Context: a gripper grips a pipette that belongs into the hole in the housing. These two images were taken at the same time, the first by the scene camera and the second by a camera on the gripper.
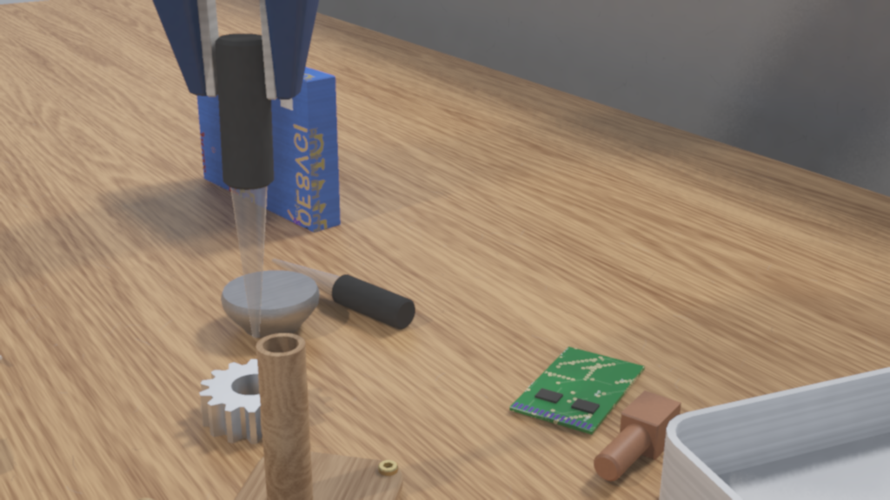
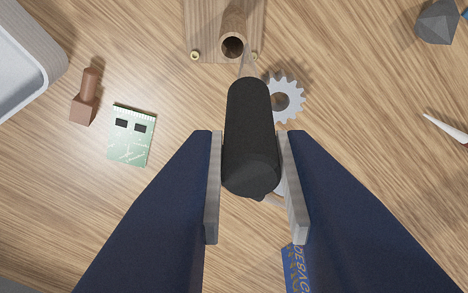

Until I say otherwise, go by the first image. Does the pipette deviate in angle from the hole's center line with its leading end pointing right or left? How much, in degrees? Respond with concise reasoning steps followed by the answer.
Leading end at [255, 336]
50 mm back along its center line: [247, 164]
If it were straight, that would be at [243, 165]
The difference has a component of 4.1 px right
At about 3.91 px/mm, that's 4.1 / 3.91 = 1.0 mm
Its back end leans asin(1.0 / 50) = 1° that way, so its leading end points left
Final answer: Left, 1°
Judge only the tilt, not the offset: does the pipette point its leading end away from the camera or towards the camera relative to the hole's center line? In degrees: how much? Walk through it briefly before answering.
If it were straight, the pipette would be seen about 63° from end-on
It's seen about 64° from end-on
Its back end leans 64 - 63 = 1° away from the camera, so its leading end points towards the camera
Final answer: Towards, 1°
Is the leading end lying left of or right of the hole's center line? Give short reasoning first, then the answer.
Leading end at [255, 336], hole at [280, 344]
Gap along the axis ≈ 3.0 mm
Pushed straight in, it lands at [256, 345]
Its miss has a component of 24.3 px left
Scale that way ≈ 3.63 px/mm
Offset = 24.3 / 3.63 = 6.7 mm
Final answer: Left
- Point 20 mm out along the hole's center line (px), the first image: [276, 279]
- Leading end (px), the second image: [247, 45]
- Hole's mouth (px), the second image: [232, 47]
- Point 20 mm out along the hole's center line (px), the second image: [231, 64]
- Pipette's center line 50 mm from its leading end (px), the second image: [248, 103]
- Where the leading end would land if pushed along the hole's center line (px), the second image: [246, 42]
